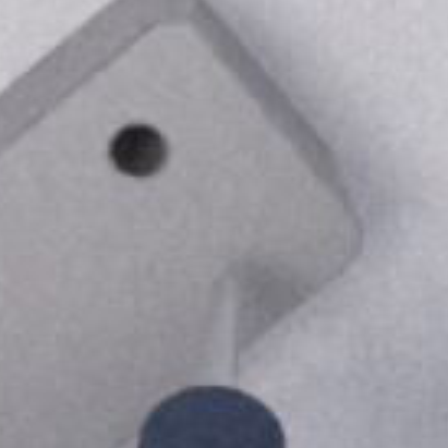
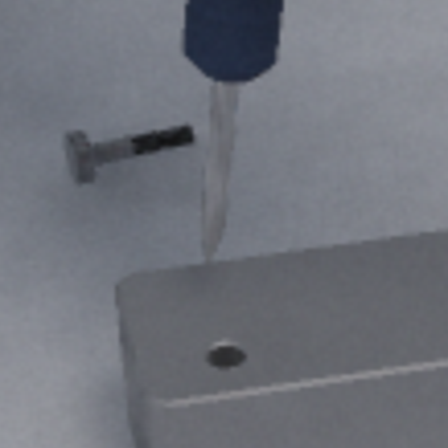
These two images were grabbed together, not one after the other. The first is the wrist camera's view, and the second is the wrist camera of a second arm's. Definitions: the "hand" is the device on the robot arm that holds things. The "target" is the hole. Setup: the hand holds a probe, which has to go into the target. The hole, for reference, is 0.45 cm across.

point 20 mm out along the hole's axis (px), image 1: [145, 231]
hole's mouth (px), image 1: [138, 152]
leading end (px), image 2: [208, 264]
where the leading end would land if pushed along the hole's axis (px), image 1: [221, 251]
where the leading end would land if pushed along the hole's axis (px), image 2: [211, 300]
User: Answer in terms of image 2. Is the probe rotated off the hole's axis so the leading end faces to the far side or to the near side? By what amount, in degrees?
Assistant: 4° to the near side
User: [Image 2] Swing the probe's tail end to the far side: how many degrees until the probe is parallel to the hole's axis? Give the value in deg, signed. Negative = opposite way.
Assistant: -4
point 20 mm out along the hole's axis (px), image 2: [214, 203]
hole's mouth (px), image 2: [225, 354]
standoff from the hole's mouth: 5 mm
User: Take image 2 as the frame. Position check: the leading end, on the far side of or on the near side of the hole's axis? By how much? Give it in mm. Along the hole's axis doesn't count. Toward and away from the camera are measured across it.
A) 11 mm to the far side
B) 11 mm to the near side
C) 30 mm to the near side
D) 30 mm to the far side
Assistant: A
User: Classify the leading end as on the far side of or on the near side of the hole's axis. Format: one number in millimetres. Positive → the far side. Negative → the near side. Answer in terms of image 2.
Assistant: +11
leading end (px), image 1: [225, 271]
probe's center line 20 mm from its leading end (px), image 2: [224, 104]
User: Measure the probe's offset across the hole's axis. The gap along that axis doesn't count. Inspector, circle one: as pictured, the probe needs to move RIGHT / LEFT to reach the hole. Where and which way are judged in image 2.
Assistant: Right
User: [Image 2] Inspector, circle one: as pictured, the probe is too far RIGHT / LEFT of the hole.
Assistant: Left
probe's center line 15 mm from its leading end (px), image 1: [218, 366]
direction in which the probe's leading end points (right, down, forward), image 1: [-0.01, -0.48, 0.88]
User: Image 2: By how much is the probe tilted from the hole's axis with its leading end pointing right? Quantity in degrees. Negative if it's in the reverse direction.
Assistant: -9
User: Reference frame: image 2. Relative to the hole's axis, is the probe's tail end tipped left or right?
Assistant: right
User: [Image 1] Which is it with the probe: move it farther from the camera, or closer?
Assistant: Move it closer to the camera, 9 mm.
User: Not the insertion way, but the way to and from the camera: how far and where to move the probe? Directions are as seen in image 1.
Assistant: 9 mm closer to the camera
